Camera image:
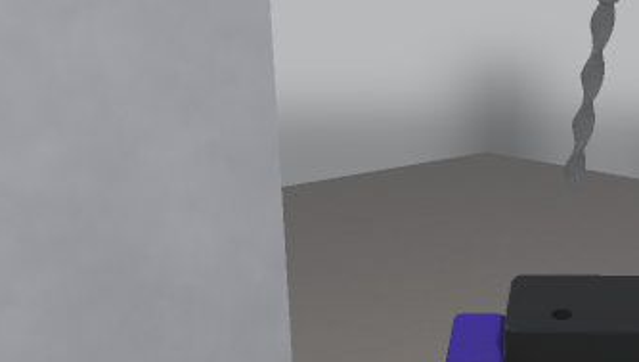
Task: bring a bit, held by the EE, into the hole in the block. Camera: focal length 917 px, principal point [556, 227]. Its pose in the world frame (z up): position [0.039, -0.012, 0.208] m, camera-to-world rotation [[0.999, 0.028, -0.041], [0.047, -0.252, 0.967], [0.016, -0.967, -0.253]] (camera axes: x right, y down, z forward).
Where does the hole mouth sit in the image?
[561, 314]
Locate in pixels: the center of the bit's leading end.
[571, 187]
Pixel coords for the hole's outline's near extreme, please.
[561, 320]
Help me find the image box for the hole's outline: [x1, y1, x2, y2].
[550, 309, 573, 319]
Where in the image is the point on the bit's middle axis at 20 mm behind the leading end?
[592, 75]
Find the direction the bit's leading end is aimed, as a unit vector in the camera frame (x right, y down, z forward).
[-0.14, 0.77, 0.62]
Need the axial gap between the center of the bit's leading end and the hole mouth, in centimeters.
2.26
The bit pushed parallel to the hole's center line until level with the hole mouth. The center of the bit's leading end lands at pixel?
[570, 315]
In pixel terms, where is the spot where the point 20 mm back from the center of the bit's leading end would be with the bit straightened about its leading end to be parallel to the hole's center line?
[572, 60]
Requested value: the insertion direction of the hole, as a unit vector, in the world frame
[0.01, 0.12, -0.99]
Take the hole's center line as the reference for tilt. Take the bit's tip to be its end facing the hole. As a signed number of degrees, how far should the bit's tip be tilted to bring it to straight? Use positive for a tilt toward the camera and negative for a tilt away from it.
+17°
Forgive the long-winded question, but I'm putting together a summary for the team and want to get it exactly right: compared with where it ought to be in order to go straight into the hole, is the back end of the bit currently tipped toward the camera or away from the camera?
Toward
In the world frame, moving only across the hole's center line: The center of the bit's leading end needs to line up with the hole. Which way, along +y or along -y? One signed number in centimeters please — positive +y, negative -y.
+0.03
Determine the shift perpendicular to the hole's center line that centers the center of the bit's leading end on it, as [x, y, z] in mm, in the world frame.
[-1.4, 0.3, 0.0]
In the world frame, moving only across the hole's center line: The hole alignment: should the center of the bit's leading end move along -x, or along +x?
-x
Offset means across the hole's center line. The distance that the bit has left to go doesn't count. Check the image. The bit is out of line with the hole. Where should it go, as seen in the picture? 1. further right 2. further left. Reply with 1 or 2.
2
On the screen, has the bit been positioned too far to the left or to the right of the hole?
It has been positioned too far to the right.
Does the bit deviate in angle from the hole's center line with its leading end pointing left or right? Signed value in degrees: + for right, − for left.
-8
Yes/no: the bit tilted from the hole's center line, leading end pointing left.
yes
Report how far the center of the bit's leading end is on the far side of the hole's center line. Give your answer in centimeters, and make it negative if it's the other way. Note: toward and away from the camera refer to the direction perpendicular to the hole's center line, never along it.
-0.04
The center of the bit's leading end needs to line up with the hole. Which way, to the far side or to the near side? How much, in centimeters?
0.04 cm to the far side
